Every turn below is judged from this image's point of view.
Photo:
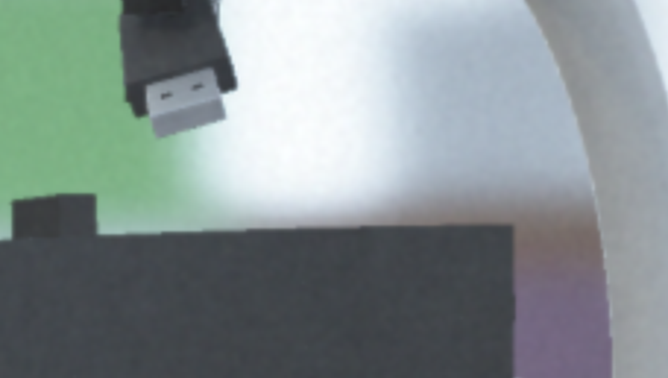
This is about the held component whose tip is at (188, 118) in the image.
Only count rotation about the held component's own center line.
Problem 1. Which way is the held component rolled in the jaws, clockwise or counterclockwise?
counterclockwise

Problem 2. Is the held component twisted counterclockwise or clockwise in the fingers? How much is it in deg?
counterclockwise, 15 degrees
